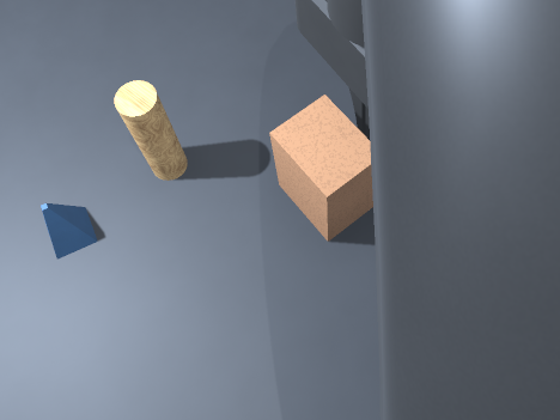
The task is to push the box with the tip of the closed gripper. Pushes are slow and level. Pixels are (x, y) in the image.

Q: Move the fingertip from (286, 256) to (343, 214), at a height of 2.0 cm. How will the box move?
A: It slides, and turns counterclockwise by about 30° (seen from above).
